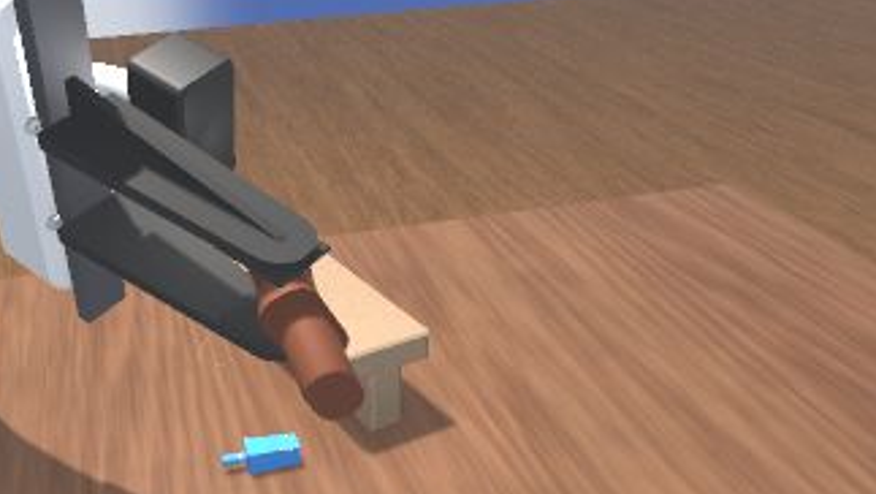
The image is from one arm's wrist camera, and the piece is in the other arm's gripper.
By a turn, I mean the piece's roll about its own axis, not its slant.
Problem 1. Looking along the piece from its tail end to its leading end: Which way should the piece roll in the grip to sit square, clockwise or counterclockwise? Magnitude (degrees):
counterclockwise, 29°
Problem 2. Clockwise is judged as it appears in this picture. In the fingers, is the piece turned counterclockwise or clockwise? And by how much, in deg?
counterclockwise, 29°
